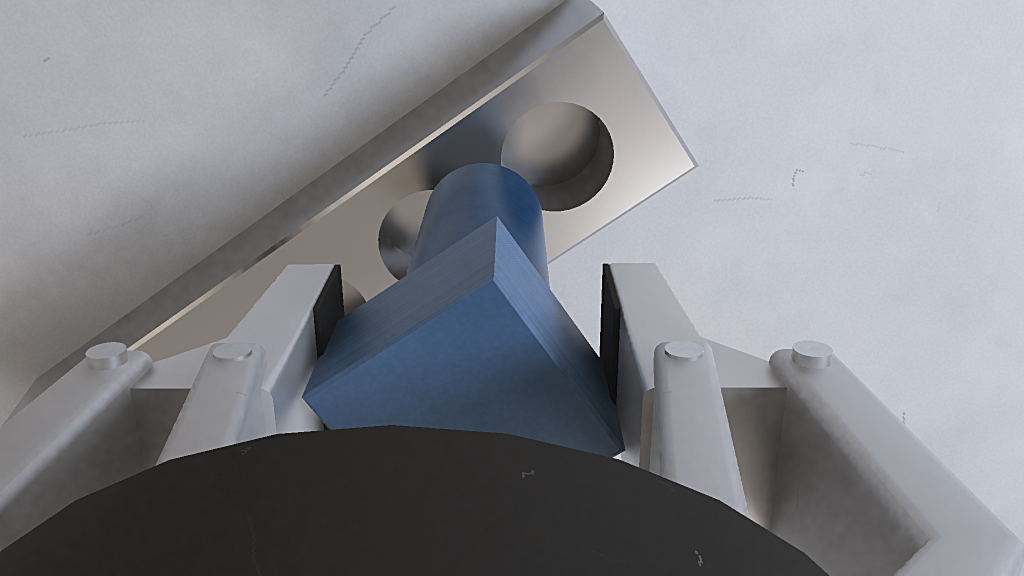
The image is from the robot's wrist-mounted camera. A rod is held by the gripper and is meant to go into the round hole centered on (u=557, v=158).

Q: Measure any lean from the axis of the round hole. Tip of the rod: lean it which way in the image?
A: Left
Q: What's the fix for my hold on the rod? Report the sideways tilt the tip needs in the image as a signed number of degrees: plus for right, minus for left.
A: -4°
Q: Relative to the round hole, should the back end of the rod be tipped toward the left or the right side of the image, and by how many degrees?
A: Toward the right side, 4 degrees
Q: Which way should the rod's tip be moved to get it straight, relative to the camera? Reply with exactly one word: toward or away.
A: toward
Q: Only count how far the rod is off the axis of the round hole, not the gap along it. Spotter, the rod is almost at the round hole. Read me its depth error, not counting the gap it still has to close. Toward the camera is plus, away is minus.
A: -4.0 mm
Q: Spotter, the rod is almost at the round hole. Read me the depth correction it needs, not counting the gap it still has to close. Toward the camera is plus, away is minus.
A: +4.0 mm
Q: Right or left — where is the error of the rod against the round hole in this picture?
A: Left
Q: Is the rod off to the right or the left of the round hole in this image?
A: The left
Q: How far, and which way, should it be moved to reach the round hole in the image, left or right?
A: 20.0 mm right
